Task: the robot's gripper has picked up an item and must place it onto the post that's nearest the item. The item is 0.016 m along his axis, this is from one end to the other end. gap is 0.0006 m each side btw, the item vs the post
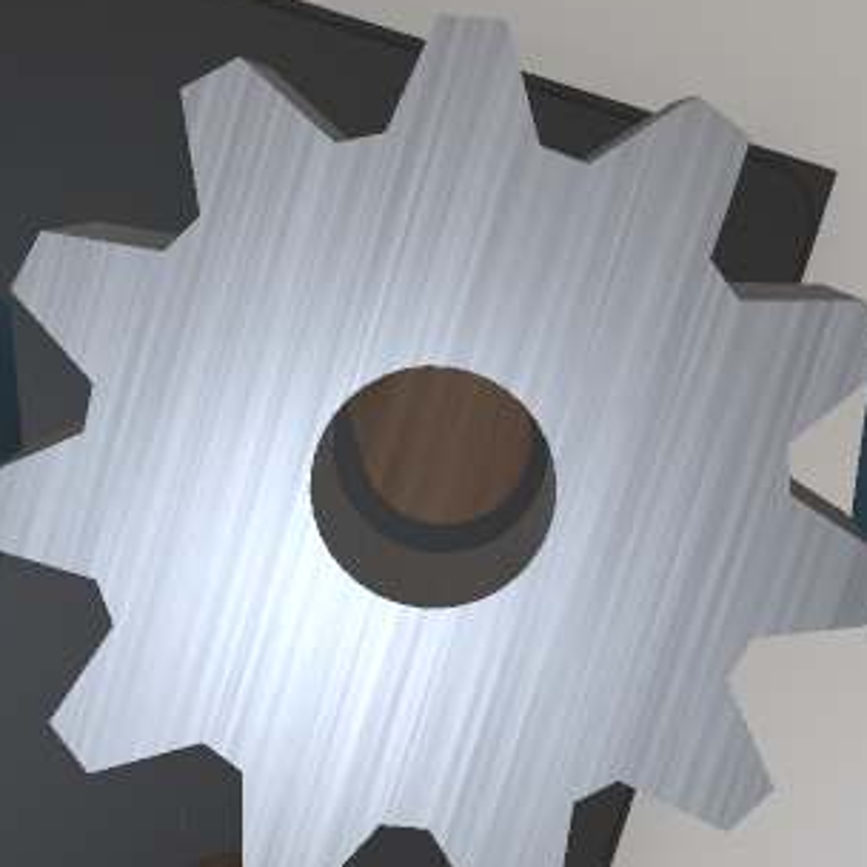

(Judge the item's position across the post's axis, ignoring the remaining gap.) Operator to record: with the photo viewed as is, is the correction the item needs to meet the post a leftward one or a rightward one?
Rightward
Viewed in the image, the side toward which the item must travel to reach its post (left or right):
Right
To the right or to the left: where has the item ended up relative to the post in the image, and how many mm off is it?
To the left, 2.1 mm
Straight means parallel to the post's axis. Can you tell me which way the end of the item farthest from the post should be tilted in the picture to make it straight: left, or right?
Right
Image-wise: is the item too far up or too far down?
Too far up
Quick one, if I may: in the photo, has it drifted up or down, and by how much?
Up, 2.4 mm
